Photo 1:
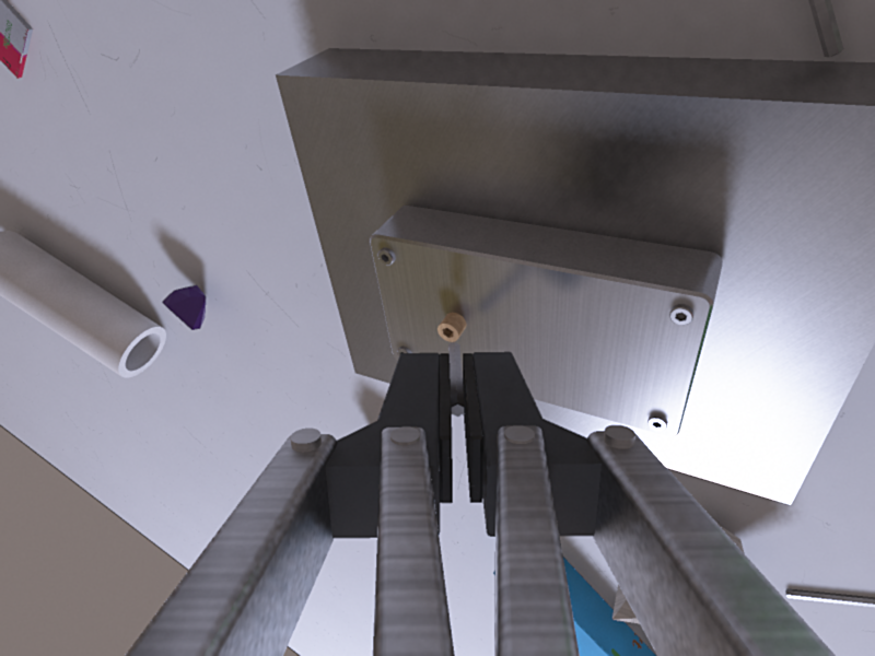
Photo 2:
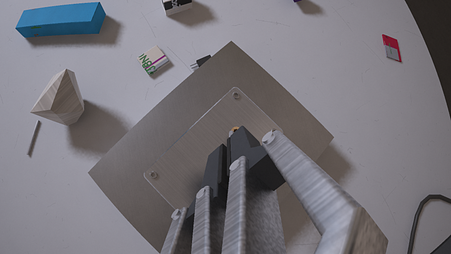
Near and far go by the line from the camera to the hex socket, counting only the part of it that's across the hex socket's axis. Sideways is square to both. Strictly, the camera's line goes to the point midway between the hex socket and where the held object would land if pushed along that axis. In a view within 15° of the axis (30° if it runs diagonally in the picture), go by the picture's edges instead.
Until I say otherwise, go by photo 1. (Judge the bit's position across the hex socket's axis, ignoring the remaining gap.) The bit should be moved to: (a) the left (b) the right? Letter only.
a
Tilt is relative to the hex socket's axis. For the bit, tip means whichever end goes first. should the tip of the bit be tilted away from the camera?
no
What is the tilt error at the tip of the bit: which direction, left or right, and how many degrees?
Left, 13°
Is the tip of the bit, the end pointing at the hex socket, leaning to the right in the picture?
No
